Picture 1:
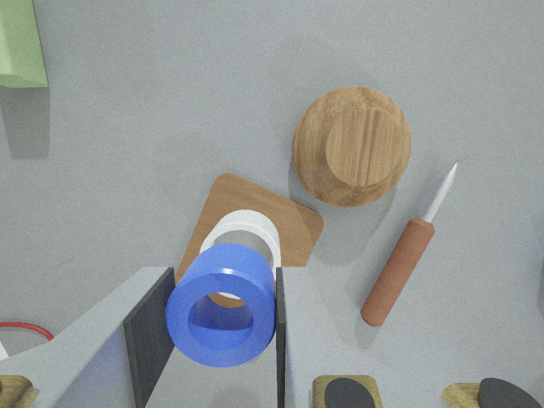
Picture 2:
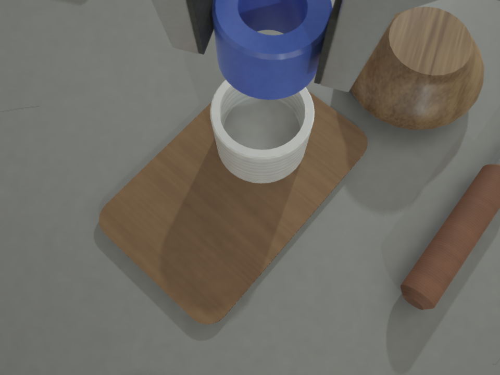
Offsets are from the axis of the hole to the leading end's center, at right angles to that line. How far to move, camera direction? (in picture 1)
2.9 mm away from the camera.
